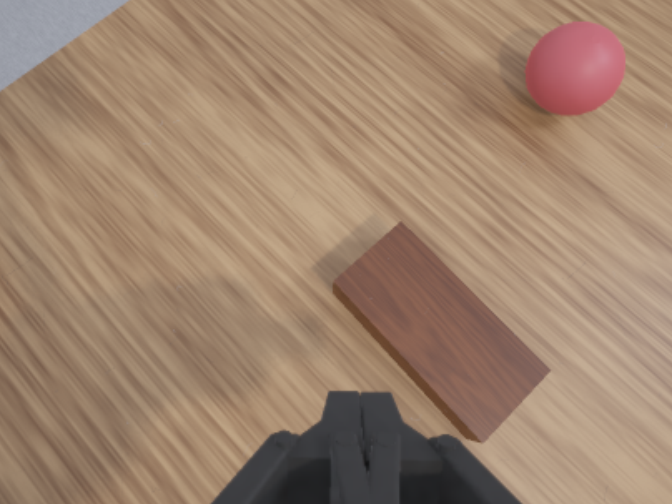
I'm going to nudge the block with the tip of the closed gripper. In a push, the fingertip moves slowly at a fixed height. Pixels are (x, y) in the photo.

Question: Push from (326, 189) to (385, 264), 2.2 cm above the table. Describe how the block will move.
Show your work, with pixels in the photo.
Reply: In the photo, it goes mostly down.
The center of mass is at (433, 328).
The push's line passes through the center of mass.
Pushing down, through the center of mass, slides it with almost no turn.
Answer: It slides along with almost no turn.
